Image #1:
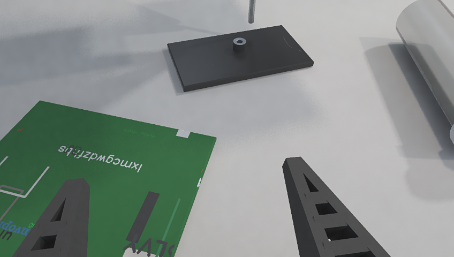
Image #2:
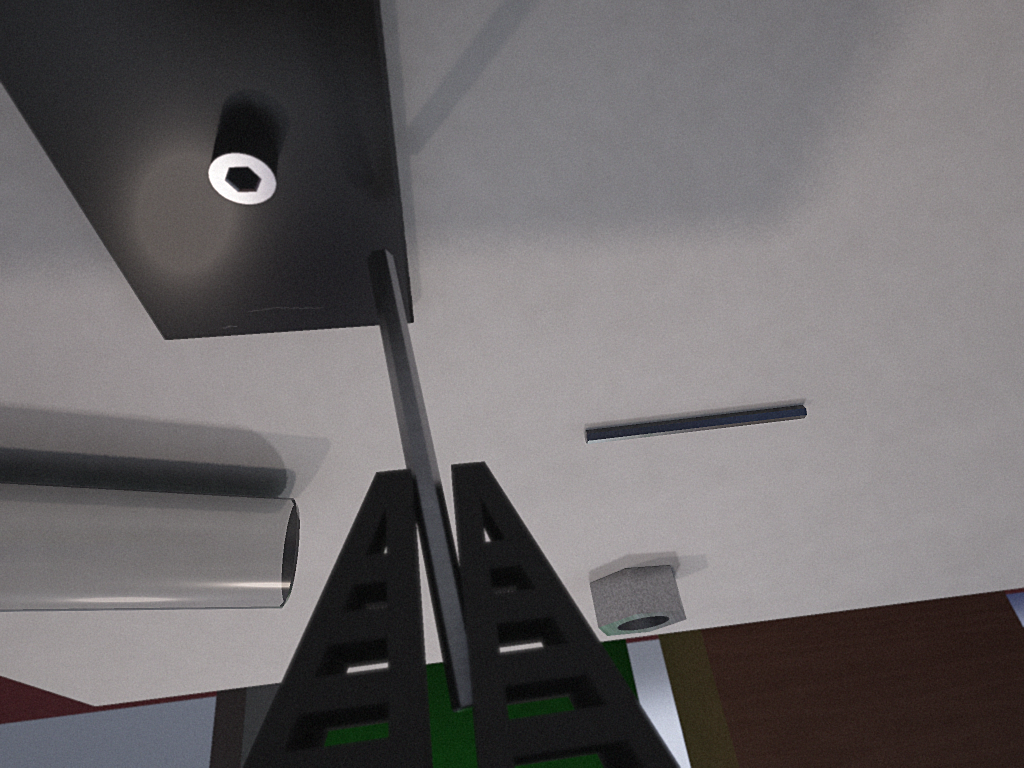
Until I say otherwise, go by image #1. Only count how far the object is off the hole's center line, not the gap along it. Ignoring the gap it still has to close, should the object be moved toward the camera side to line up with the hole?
Yes
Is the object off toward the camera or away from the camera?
away from the camera
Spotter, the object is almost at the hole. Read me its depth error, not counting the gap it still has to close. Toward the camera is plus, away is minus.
-20.2 mm
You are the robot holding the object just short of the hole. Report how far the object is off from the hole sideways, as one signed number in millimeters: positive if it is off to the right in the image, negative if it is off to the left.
+6.0 mm
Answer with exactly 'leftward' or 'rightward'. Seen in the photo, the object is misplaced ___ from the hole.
rightward
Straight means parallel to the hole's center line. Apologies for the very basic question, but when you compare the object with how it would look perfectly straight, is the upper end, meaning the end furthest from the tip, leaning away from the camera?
Yes
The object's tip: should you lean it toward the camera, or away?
away
